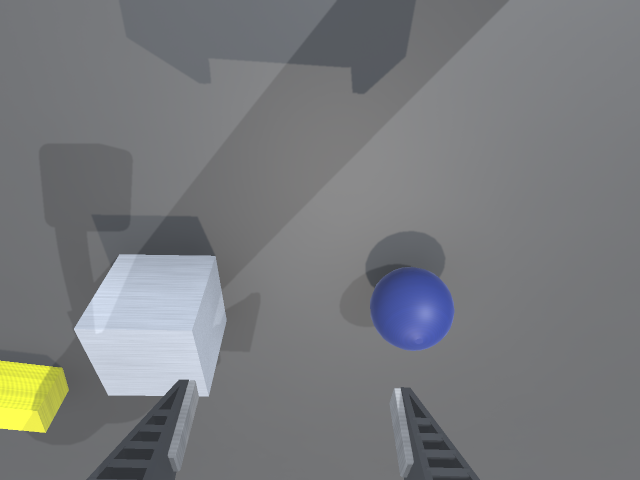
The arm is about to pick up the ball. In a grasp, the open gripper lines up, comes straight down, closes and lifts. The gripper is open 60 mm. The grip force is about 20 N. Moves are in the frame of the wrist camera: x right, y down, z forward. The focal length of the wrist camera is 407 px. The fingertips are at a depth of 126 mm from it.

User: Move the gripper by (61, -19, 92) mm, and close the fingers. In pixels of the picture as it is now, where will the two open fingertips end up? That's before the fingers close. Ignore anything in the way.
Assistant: (363, 289) and (474, 294)

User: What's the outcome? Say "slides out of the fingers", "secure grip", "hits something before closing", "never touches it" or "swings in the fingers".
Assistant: slides out of the fingers

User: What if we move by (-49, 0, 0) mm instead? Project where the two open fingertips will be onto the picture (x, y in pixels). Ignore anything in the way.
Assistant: (38, 388) and (234, 394)

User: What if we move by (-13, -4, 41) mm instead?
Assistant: (194, 342) and (341, 347)

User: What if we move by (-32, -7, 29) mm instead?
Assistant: (135, 340) and (294, 347)

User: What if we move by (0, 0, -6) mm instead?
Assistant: (191, 395) and (394, 402)

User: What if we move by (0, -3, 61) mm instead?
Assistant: (238, 332) and (368, 337)

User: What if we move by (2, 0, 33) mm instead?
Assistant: (227, 357) and (380, 362)
